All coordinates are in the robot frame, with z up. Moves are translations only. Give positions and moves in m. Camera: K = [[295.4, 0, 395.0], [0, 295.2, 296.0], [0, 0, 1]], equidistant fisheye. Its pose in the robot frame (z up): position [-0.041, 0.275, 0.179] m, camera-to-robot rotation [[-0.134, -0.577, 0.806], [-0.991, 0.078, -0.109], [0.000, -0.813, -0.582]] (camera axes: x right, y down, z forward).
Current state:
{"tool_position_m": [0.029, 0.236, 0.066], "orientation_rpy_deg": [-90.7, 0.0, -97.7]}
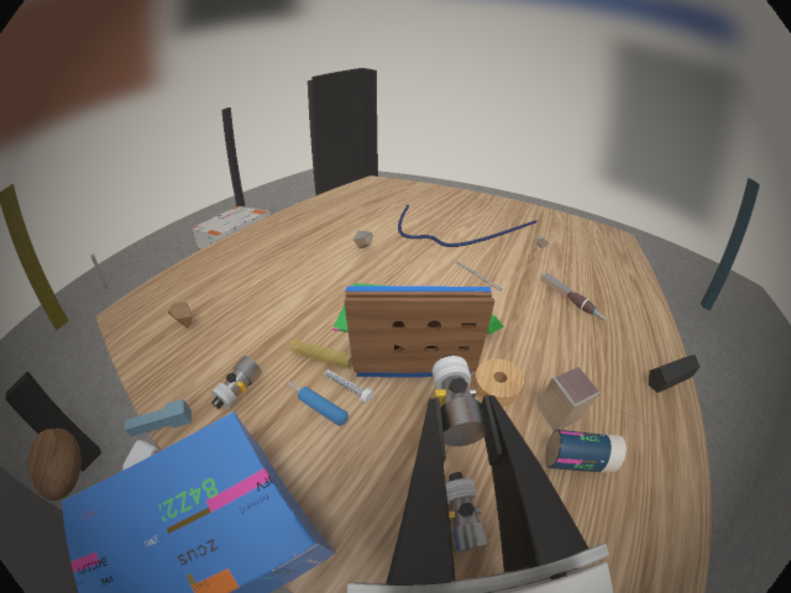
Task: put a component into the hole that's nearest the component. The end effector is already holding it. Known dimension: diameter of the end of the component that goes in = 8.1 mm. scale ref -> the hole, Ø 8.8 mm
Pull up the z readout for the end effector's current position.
0.066
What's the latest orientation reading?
[-90.7, 0.0, -97.7]
